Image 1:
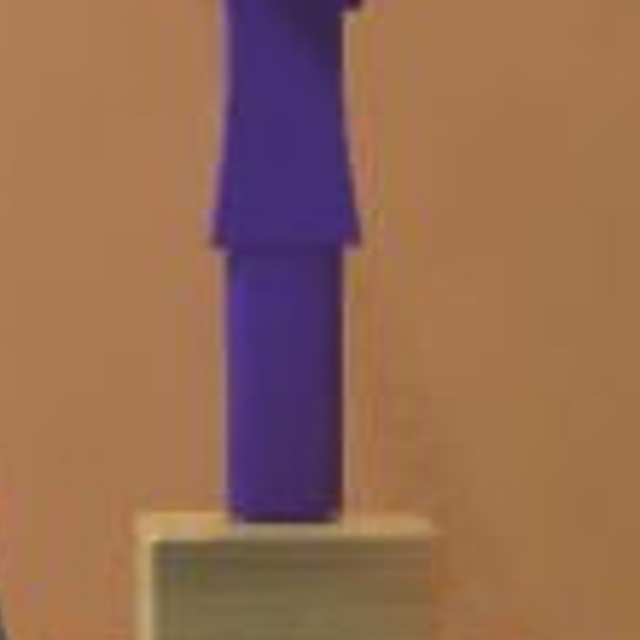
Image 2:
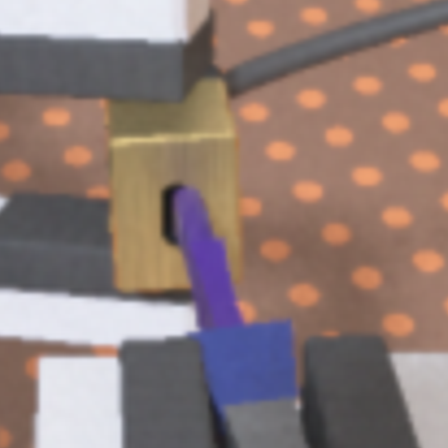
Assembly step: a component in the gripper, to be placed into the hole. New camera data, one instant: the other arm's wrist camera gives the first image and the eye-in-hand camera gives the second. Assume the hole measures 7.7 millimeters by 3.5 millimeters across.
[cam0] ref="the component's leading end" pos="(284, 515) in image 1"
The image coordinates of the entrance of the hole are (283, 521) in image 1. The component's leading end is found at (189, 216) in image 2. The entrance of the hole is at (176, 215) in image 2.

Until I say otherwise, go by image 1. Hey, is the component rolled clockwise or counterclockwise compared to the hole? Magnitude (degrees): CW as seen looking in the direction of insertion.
Counterclockwise, 2°

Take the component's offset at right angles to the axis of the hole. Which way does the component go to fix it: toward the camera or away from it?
Toward the camera, 1.4 mm.

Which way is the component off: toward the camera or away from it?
Away from the camera, 1.4 mm.

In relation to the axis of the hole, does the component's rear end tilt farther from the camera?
Yes
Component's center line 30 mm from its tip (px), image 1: (283, 33)
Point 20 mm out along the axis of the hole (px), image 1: (284, 197)
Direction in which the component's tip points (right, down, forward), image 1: [0.01, 1.00, 0.07]
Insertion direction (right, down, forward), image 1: [0.01, 0.99, 0.12]
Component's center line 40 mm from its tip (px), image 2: (243, 393)
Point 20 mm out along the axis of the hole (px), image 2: (189, 295)
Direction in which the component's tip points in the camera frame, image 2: [-0.08, -0.44, 0.90]
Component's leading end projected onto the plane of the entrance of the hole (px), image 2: (189, 216)
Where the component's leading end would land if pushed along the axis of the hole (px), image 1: (284, 519)
